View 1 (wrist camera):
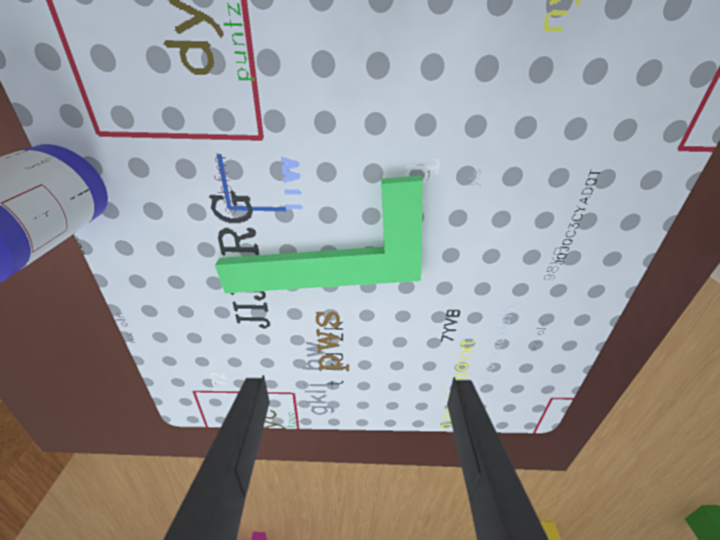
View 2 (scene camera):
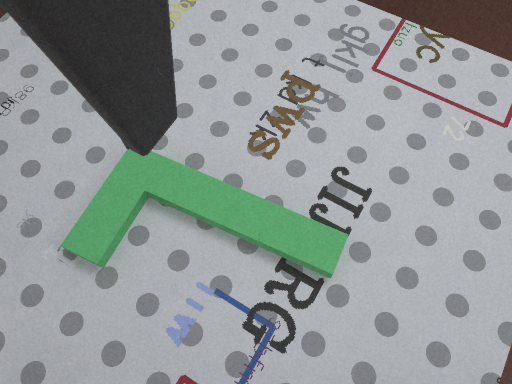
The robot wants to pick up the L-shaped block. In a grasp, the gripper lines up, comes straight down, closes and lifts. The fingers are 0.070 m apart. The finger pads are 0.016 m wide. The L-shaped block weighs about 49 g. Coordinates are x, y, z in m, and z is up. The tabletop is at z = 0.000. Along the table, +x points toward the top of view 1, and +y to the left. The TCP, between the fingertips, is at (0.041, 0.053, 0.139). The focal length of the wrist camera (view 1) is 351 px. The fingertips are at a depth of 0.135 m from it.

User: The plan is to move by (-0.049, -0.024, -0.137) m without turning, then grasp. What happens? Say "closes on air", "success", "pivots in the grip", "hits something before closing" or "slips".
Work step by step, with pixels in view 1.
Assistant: Open fingertips: (346, 284) and (435, 284)
Their height above the table: 0.003 m
Way in: a finger hits the L-shaped block at (345, 281).
Answer: hits something before closing

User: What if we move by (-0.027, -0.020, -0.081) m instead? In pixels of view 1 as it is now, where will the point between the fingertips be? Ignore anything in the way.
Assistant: (392, 308)

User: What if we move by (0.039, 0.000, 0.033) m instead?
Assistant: (357, 401)
